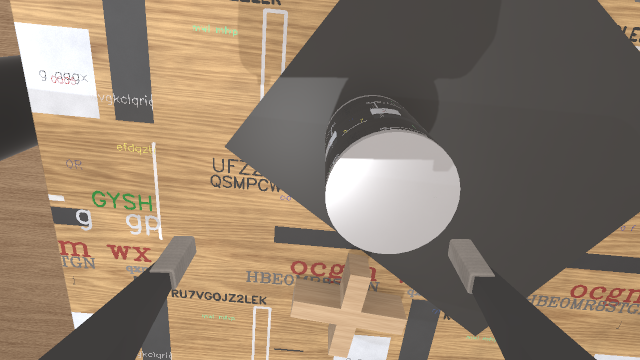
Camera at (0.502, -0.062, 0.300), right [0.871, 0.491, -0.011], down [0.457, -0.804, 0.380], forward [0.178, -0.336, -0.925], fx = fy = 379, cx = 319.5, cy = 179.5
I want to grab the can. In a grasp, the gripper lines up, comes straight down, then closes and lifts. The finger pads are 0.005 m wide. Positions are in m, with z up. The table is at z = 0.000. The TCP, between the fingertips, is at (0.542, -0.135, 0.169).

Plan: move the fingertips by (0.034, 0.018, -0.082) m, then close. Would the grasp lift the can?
Yes

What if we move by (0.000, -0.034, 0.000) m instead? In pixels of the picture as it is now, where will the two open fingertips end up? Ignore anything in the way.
(166, 302) and (401, 305)

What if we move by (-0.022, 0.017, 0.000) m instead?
(157, 186) and (426, 188)
